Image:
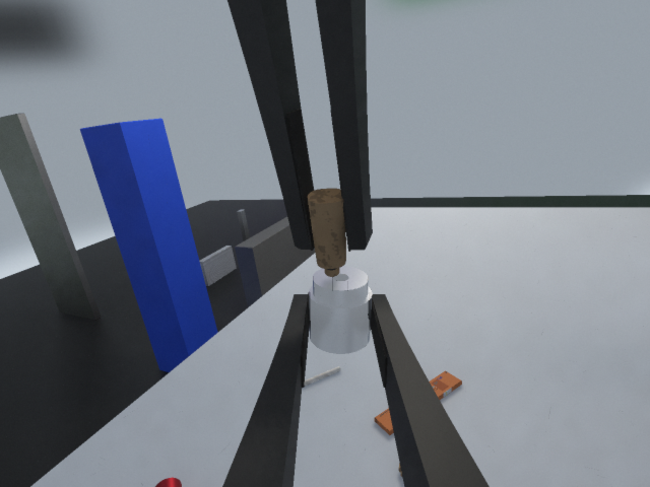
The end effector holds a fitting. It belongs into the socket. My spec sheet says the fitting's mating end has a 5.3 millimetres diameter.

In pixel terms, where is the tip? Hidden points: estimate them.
[332, 272]

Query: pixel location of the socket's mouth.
[340, 277]

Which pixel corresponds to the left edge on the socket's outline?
[332, 277]

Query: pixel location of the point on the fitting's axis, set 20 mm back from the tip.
[328, 224]

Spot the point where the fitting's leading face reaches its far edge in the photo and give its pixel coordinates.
[332, 267]

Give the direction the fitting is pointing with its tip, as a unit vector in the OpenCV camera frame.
[0.06, 0.80, 0.60]

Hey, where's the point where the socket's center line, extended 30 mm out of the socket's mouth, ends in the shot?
[341, 193]

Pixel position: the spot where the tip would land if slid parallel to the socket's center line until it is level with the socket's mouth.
[332, 277]

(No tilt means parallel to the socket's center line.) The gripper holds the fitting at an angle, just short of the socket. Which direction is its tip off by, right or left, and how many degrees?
Right, 3 degrees

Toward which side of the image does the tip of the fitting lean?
Right

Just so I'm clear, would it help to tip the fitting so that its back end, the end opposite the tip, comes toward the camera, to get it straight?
No

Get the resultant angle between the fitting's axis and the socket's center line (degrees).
16
